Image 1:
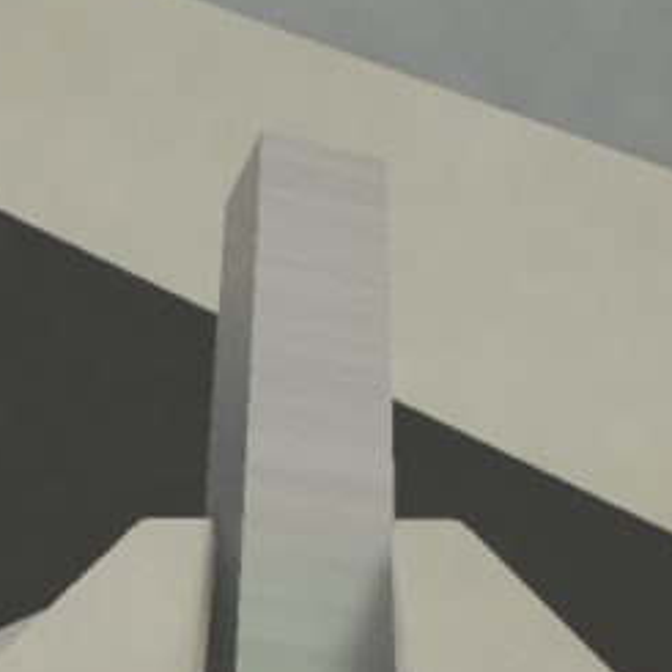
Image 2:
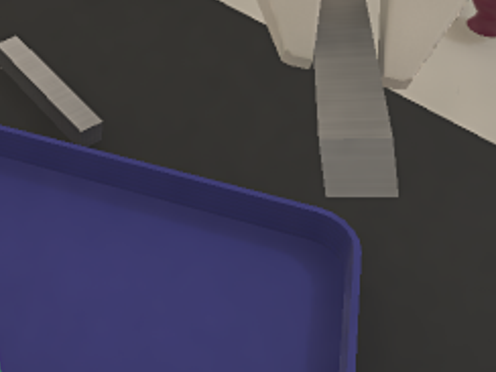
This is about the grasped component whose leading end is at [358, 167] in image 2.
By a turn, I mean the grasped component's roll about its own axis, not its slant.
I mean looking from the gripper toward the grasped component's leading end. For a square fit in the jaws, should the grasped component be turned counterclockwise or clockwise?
Counterclockwise
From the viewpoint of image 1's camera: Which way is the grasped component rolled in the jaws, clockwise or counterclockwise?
Clockwise
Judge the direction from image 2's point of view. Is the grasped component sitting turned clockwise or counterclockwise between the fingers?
Counterclockwise
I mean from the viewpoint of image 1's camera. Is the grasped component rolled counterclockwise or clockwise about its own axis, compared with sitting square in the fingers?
Clockwise
